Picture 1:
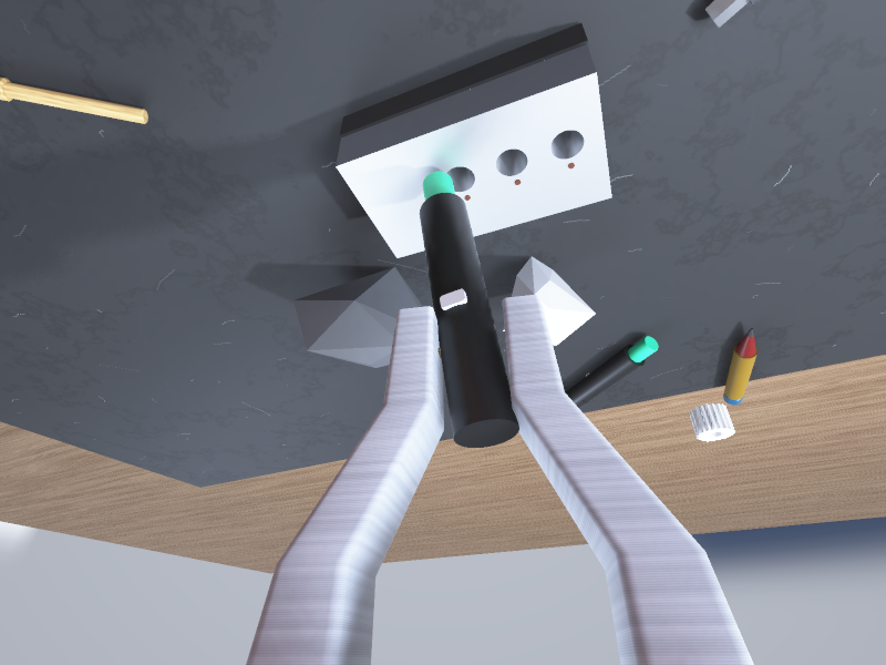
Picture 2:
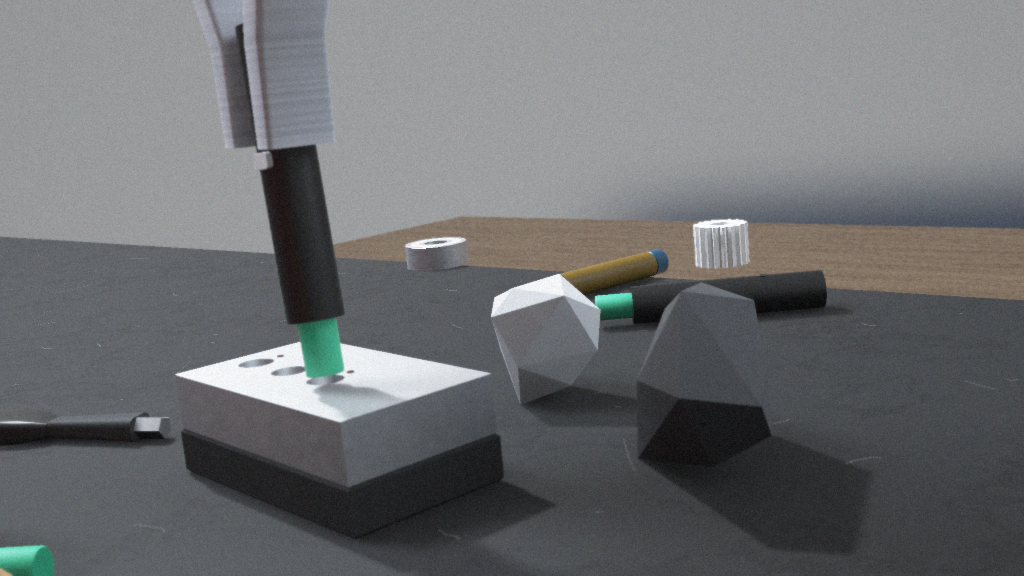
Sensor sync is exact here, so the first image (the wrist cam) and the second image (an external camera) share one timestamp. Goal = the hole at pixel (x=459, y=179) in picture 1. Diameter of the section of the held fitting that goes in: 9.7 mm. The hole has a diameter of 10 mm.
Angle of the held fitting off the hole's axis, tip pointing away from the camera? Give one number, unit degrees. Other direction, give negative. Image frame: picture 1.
1

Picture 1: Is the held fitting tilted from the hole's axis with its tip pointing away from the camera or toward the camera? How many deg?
1° away

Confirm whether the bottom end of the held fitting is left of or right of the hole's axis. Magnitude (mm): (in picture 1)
7.3 mm left

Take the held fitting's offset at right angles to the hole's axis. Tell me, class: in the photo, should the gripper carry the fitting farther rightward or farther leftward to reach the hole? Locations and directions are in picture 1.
It should carry it farther rightward.

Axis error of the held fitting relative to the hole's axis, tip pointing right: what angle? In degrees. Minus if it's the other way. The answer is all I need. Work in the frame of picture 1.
-7

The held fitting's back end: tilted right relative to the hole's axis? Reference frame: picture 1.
Yes

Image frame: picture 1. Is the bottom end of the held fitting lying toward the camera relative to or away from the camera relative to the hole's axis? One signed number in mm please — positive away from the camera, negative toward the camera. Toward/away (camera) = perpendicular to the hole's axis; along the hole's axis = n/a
-1.2

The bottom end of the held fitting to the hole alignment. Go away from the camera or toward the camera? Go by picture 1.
Away
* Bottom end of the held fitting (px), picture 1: (437, 183)
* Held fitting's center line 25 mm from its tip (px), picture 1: (447, 237)
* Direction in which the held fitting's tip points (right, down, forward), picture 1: [-0.13, -0.81, 0.58]
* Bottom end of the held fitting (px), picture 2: (325, 374)
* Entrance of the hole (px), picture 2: (325, 379)
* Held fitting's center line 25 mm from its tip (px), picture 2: (308, 275)
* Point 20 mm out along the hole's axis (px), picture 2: (315, 303)
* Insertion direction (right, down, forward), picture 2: [0.09, 0.98, 0.18]
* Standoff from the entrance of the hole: 3.3 mm
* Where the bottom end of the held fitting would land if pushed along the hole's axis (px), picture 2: (327, 386)
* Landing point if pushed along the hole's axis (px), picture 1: (437, 177)

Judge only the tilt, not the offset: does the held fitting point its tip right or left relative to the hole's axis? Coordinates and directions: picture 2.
Right

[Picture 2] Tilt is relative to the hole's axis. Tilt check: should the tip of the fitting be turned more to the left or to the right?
left

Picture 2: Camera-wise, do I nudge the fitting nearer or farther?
farther

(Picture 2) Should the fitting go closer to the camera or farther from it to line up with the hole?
Farther
